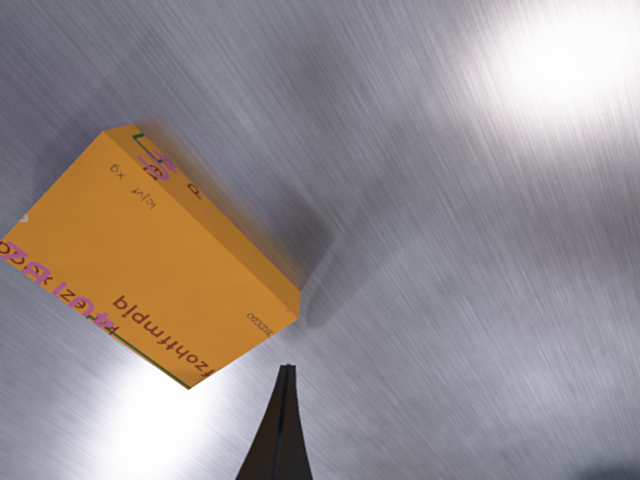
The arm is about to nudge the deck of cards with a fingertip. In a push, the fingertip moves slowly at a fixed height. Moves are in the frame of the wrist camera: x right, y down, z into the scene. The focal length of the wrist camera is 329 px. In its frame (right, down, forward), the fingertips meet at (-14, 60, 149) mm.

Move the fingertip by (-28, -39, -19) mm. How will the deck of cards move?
It slides, and turns counterclockwise by about 15° (seen from above).

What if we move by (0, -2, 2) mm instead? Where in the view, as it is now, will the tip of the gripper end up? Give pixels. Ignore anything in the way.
(289, 366)

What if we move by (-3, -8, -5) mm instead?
(280, 357)

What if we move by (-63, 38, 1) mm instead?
(150, 454)
